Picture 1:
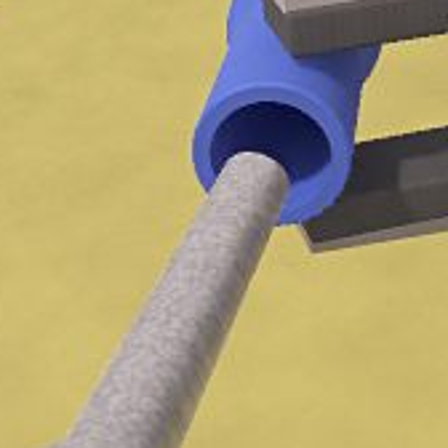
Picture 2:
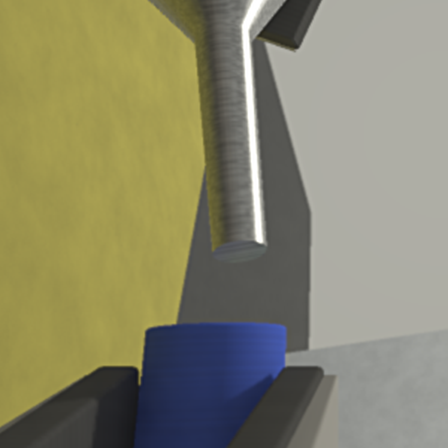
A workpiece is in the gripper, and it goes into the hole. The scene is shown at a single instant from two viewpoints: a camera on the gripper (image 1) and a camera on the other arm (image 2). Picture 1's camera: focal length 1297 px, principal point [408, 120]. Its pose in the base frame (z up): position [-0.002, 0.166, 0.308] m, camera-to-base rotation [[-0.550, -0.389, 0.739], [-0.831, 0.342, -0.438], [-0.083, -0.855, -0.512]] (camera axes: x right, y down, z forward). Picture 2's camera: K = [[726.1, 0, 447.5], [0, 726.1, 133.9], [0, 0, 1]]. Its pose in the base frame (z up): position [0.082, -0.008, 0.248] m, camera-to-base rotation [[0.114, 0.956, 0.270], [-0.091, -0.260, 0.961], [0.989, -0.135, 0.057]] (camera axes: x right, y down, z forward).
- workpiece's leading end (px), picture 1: [256, 180]
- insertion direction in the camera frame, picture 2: [0.04, 0.95, -0.32]
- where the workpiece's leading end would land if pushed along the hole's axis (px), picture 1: [268, 138]
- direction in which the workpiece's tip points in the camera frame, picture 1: [0.22, -0.58, 0.79]
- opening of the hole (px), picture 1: [271, 157]
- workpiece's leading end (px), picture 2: [240, 251]
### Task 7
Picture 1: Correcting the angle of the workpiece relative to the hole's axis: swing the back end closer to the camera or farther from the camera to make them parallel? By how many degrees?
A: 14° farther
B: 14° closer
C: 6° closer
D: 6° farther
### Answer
B
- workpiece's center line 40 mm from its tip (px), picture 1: [140, 411]
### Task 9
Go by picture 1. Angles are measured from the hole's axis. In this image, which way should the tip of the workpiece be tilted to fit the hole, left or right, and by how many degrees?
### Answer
Left, 8 degrees
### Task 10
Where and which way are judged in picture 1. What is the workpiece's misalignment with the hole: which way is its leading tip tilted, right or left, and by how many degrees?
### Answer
Right, 8 degrees
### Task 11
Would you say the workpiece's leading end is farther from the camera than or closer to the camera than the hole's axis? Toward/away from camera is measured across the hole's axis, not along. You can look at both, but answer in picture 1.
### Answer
closer
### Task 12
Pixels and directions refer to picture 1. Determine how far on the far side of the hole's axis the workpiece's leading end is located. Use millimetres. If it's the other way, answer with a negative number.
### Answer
-2.8
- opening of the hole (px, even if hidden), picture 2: [217, 328]
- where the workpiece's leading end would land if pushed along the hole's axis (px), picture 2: [235, 327]
